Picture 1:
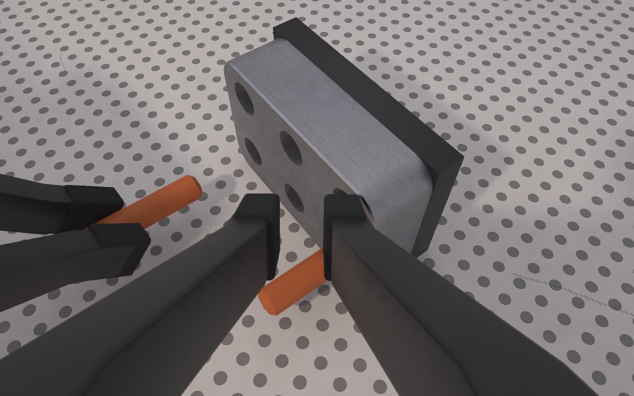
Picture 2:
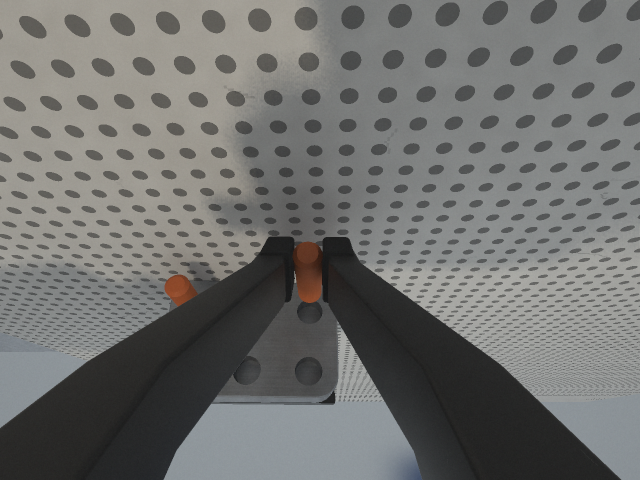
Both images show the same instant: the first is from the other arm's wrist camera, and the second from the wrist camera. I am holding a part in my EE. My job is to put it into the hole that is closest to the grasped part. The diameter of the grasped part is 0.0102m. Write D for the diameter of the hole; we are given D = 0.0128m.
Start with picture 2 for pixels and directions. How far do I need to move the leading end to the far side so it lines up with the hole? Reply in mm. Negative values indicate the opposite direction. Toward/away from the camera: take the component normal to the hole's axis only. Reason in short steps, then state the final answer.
Picture 2: leading end at (309, 292), hole at (309, 311)
Picture 1: leading end at (197, 184), hole at (253, 151)
Let g be the gap along the axis, d the offset away from picture 2's camera, and s the offset to the right in picture 2
s ≈ -0.8 mm
In picture 2 it looks 8.2 mm out along the axis: 0.31 g + 0.95 d + 0.01 s = 8.2
In picture 1 it looks 24.7 mm out along the axis: 0.96 g + 0.23 d + 0.16 s = 24.7
Solving: g = 25.8 mm, d = 0.2 mm
Final answer: -0.2

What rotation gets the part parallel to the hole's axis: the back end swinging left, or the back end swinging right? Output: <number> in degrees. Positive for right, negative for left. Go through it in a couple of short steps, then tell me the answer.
Leading end at (309, 292)
30 mm back along its center line: (308, 267)
If it were straight, that would be at (312, 263)
The difference has a component of 3.6 px left
At about 2.72 px/mm, that's 3.6 / 2.72 = 1.3 mm
Its back end leans asin(1.3 / 30) = 2° that way, so its leading end points right
Final answer: 2

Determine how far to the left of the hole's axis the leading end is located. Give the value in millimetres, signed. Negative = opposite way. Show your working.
Leading end at (309, 292), hole at (309, 311)
Gap along the axis ≈ 25.8 mm
Pushed straight in, it lands at (308, 311)
Its miss has a component of 1.6 px left
Scale that way ≈ 1.98 px/mm
Offset = 1.6 / 1.98 = 0.8 mm
Final answer: 0.8

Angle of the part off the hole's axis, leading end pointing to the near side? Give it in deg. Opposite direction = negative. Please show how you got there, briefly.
If it were straight, the part would be seen about 21° from end-on
It's seen about 17° from end-on
Its back end leans 21 - 17 = 4° to the near side, so its leading end points to the far side
Final answer: -4
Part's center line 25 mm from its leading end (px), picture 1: (136, 217)
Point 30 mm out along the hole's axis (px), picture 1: (186, 188)
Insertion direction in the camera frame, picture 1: [0.80, -0.49, 0.34]
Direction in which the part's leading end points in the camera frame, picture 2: [-0.01, 0.43, 0.90]
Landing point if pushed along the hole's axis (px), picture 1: (254, 153)

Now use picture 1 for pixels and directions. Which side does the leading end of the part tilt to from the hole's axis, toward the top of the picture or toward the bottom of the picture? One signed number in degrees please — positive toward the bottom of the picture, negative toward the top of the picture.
0
